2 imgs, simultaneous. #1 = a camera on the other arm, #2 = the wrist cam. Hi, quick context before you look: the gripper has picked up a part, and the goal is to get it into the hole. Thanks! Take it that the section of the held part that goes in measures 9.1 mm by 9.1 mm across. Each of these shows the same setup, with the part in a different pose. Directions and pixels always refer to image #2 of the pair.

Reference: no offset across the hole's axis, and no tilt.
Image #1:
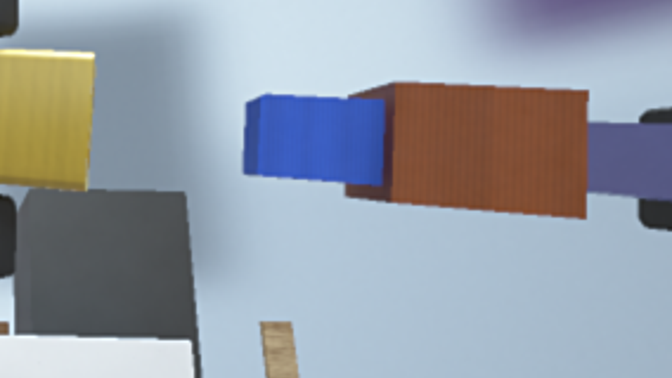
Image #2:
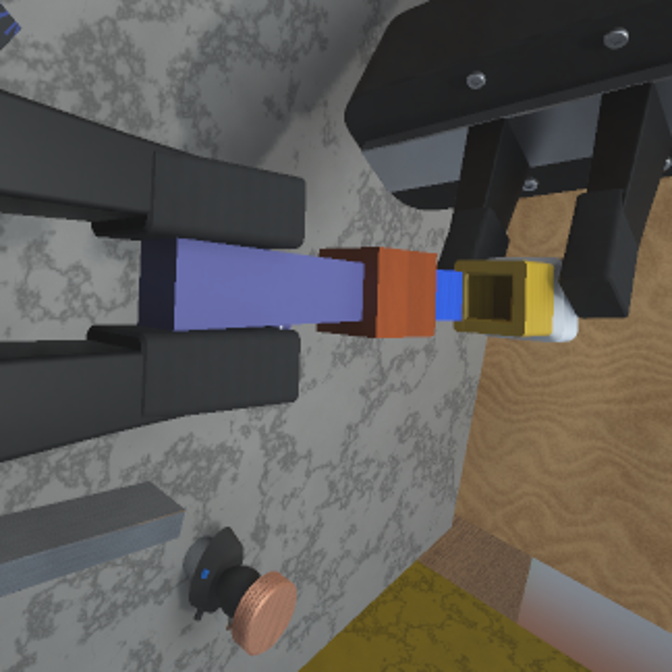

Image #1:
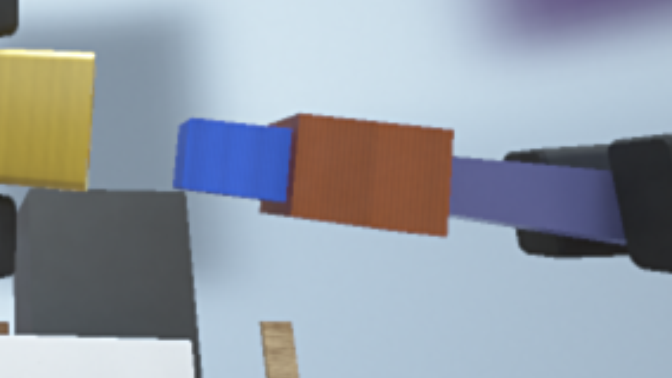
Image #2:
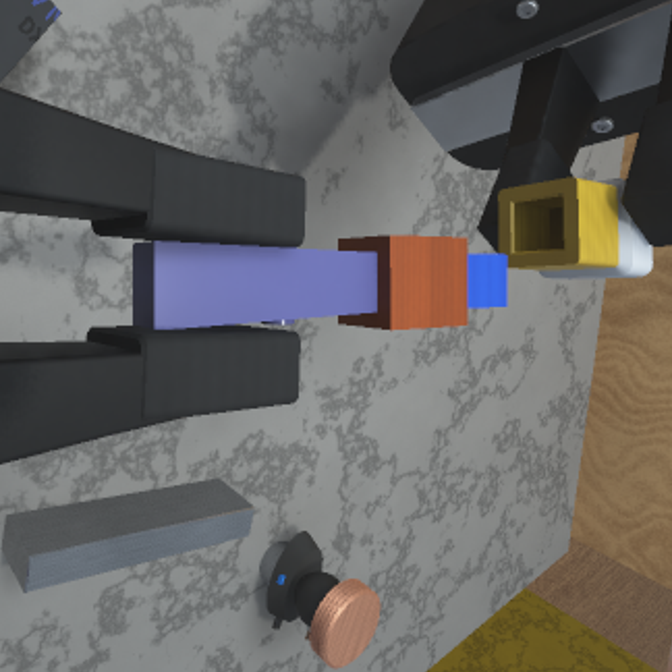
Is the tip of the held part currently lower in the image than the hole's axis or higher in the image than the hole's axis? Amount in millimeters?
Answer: 11.1 mm lower
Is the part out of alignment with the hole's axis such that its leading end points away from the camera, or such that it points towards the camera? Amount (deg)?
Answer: 3 deg towards
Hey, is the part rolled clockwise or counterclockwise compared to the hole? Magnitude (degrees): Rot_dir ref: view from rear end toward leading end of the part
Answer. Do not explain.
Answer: 3 deg clockwise
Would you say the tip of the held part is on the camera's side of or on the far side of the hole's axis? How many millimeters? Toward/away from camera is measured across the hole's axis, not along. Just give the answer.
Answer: 0.8 mm to the far side
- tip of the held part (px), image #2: (486, 280)
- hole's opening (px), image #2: (536, 224)
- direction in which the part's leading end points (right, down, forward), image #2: [0.89, 0.00, 0.46]

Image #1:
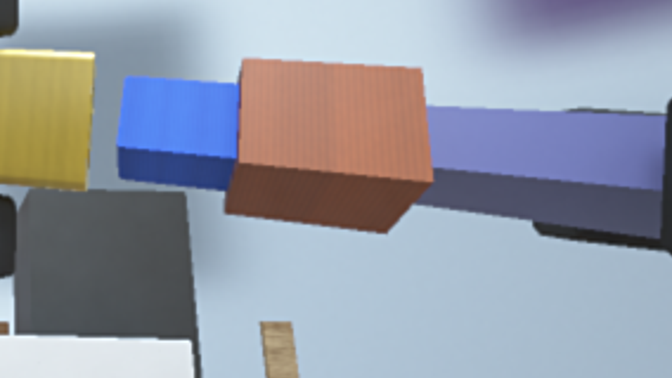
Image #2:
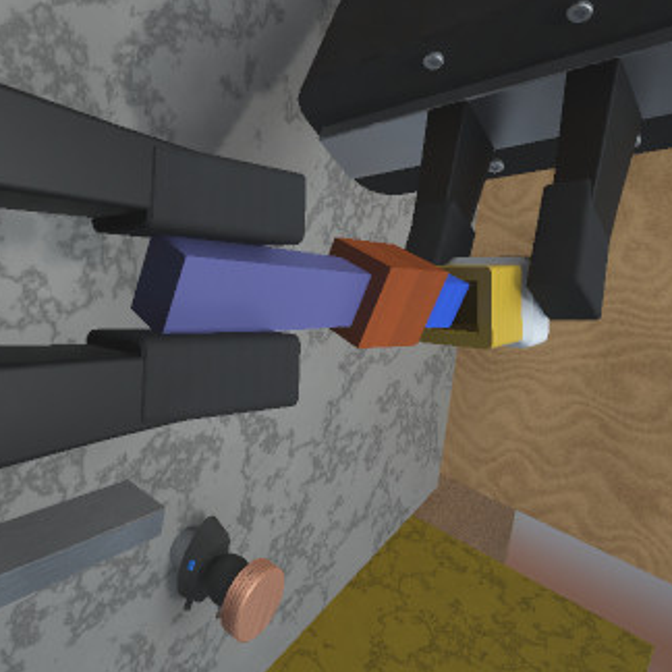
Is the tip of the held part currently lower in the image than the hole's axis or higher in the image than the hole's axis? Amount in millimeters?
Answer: 2.4 mm higher
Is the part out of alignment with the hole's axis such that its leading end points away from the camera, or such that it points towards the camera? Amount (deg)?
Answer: 1 deg towards
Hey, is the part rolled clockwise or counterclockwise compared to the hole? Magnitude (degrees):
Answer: 24 deg clockwise
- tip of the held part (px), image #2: (441, 295)
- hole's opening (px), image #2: (452, 306)
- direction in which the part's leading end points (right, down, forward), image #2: [0.78, 0.05, 0.63]
